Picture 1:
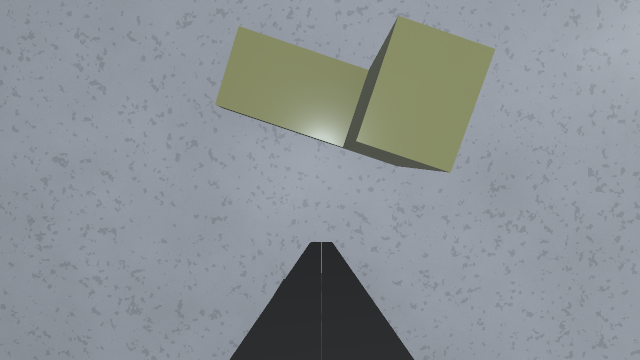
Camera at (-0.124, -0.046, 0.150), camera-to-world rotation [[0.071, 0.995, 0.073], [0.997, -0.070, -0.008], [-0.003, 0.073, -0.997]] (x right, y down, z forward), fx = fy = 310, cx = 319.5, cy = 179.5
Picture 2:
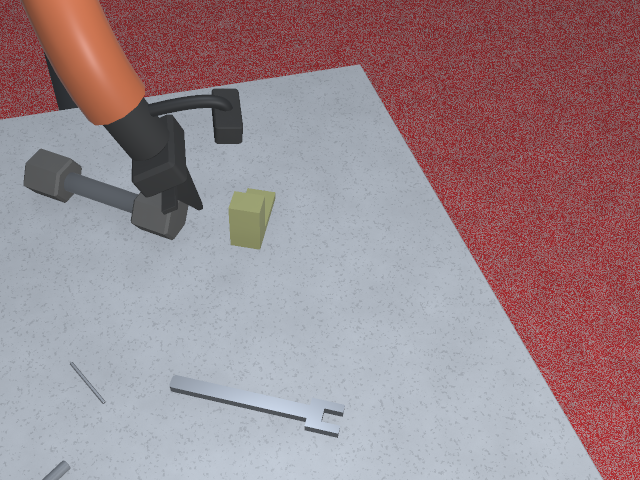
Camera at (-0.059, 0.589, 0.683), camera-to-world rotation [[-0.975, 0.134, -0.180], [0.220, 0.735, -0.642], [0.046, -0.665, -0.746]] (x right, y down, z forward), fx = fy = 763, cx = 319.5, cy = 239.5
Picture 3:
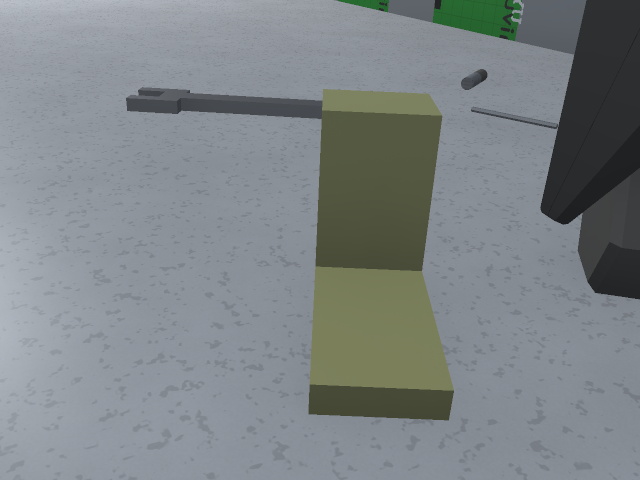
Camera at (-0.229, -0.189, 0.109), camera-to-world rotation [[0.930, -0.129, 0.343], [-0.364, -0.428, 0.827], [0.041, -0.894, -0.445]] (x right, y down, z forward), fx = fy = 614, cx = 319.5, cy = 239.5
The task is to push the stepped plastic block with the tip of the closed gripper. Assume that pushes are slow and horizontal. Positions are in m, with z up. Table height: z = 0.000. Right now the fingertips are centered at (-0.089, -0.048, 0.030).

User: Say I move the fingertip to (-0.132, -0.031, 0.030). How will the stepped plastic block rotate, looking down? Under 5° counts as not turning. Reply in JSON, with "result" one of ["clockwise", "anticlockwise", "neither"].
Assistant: {"result": "neither"}

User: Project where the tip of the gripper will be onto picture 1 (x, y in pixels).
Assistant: (358, 133)

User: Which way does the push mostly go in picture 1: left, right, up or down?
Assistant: up

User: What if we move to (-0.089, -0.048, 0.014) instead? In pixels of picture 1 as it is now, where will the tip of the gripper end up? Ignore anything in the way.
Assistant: (321, 237)

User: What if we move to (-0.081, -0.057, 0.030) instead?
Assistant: (302, 268)

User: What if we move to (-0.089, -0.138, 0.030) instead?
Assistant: (97, 261)

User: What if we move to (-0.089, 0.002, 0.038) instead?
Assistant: (457, 243)
